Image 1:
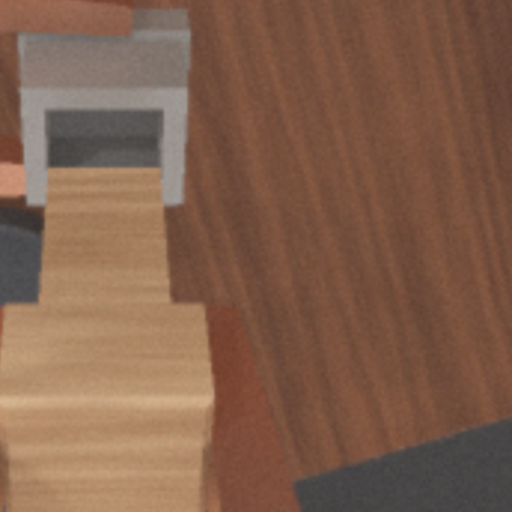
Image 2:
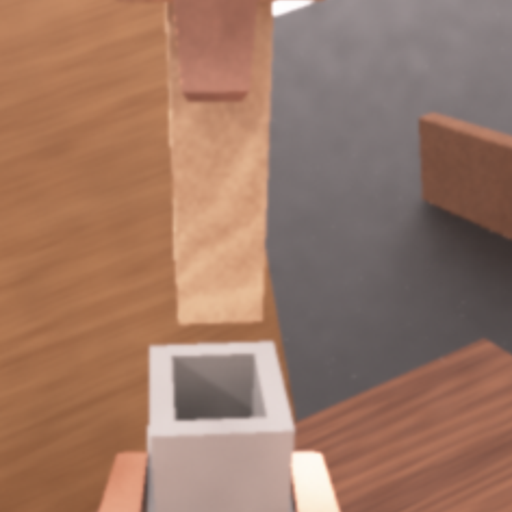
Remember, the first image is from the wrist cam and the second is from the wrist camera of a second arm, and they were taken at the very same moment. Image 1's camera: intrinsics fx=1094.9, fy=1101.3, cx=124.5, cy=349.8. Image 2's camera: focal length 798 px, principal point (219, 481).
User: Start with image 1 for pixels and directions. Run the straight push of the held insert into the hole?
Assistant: Yes. It's lined up and straight, so guide it straight in.
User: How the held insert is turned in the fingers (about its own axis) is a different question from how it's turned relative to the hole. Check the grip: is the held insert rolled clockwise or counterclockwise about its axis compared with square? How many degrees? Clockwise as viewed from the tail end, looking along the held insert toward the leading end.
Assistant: 0°
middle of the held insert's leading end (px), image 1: (104, 201)
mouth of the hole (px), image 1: (104, 148)
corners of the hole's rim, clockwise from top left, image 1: (44, 109), (163, 109), (161, 185), (47, 185)
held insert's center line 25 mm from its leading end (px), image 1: (104, 292)
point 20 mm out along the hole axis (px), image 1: (104, 210)
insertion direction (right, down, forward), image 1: [-0.02, -0.65, 0.76]
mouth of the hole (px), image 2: (216, 385)
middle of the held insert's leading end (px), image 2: (216, 295)
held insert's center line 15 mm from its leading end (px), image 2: (216, 204)
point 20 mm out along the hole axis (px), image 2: (216, 280)
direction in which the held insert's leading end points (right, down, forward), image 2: [0.00, 0.77, 0.64]
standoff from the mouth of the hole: 17.3 mm
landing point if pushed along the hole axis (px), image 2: (216, 385)
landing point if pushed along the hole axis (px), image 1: (104, 148)
